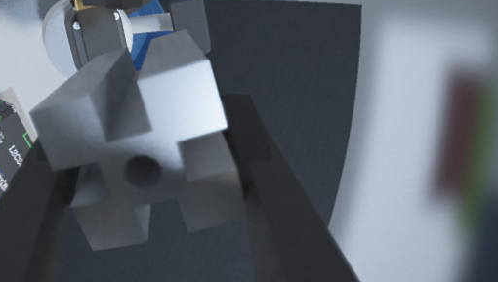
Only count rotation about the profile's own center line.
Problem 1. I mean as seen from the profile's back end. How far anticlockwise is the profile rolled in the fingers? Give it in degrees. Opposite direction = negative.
17
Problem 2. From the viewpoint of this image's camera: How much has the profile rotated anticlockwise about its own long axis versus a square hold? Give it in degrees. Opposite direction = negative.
17
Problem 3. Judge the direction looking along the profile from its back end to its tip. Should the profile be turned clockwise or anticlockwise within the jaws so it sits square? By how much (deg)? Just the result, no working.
clockwise, 17 degrees
